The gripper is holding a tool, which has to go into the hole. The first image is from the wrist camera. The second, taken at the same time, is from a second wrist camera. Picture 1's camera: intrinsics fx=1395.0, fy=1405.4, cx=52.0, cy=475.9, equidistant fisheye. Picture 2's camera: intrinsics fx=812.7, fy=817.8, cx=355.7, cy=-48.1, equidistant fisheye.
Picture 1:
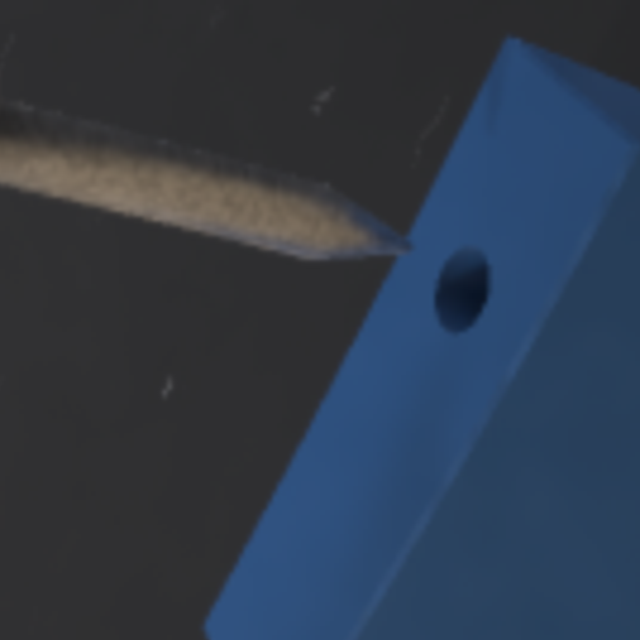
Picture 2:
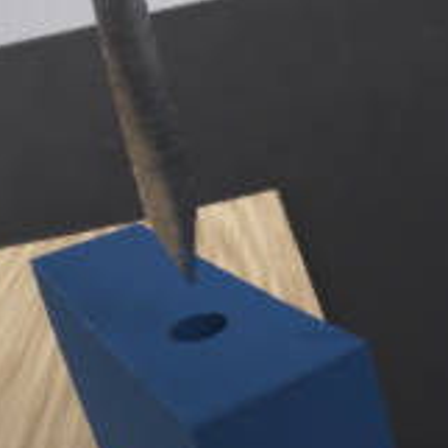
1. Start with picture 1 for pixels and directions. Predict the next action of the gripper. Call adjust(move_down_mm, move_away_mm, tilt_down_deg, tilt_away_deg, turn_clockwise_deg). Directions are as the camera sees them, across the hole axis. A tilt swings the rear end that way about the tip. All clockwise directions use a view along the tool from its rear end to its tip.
adjust(1.9, 0.6, 0, 0, 0)
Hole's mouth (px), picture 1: x=461, y=289
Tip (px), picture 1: x=409, y=248
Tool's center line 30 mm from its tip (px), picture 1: x=15, y=145
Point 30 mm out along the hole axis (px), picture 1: x=90, y=193
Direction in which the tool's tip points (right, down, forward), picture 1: [0.92, 0.14, 0.36]
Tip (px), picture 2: x=192, y=282
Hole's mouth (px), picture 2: x=198, y=327
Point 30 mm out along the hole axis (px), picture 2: x=123, y=51
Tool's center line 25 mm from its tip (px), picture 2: x=128, y=43
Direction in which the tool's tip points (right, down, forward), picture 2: [0.21, 0.98, 0.03]
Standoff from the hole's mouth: 5.8 mm
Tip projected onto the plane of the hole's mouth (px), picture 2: x=207, y=332
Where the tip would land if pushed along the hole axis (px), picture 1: x=473, y=266
